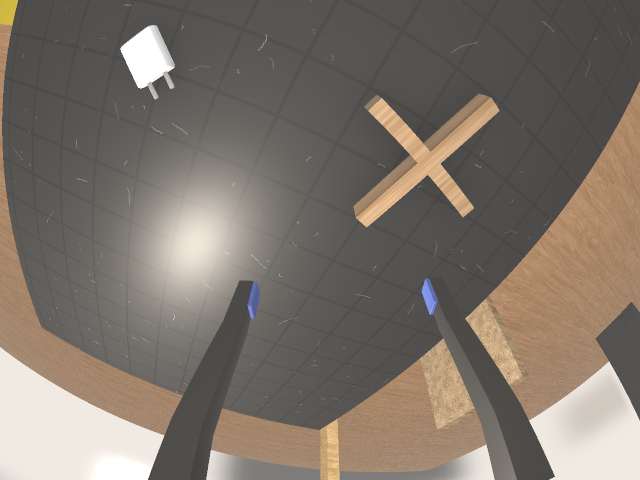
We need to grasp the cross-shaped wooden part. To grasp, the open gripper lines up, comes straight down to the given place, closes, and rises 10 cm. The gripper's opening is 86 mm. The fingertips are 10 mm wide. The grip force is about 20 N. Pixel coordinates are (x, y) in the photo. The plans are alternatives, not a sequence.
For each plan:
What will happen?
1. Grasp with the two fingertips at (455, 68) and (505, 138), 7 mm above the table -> It's held firmly, and lifts cleanly.
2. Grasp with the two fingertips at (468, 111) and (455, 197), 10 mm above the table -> A finger hits the cross-shaped wooden part on the way in.
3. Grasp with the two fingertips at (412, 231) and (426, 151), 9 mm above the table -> A finger hits the cross-shaped wooden part on the way in.
